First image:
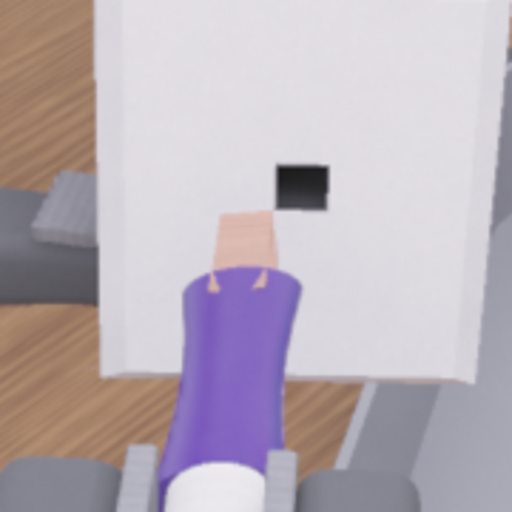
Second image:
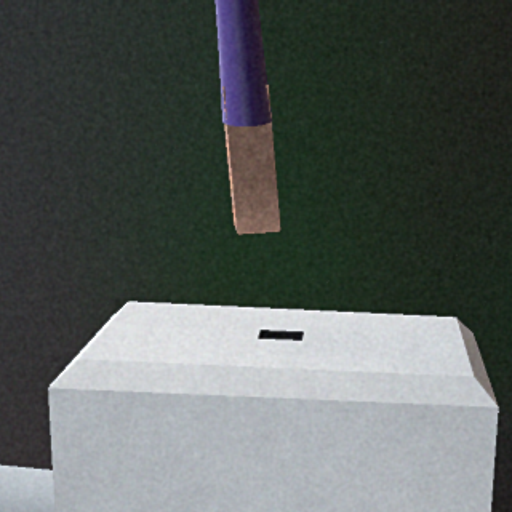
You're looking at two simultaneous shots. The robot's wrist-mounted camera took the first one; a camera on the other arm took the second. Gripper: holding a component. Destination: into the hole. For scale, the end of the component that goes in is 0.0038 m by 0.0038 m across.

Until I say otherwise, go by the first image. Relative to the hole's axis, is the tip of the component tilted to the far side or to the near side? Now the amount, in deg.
Far side, 5.4°

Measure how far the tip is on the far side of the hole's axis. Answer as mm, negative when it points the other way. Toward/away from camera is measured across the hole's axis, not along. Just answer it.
-2

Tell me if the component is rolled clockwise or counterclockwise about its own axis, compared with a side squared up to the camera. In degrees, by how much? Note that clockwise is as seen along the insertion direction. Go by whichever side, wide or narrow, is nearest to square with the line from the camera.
Counterclockwise, 13.3°

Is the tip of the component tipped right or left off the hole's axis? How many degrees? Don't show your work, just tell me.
Right, 3.2°

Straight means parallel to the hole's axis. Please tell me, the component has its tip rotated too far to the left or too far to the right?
Too far to the right.

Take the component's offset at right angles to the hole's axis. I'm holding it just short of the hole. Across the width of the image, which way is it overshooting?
To the left.

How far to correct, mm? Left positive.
-4 mm

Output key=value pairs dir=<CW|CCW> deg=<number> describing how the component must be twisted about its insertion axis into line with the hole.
dir=CW deg=8.7
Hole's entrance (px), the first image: (302, 187)
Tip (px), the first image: (249, 234)
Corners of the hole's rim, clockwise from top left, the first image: (275, 162), (330, 164), (328, 212), (273, 210)
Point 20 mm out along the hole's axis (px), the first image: (309, 333)
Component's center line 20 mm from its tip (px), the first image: (233, 370)
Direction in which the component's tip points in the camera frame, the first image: [-0.06, -0.53, 0.85]
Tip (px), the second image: (257, 228)
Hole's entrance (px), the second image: (281, 335)
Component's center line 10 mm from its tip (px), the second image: (246, 110)
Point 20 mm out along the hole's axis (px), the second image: (283, 112)
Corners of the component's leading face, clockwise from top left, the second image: (234, 226), (276, 223), (280, 231), (237, 234)
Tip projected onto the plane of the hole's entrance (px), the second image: (256, 343)
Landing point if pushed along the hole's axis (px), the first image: (248, 163)
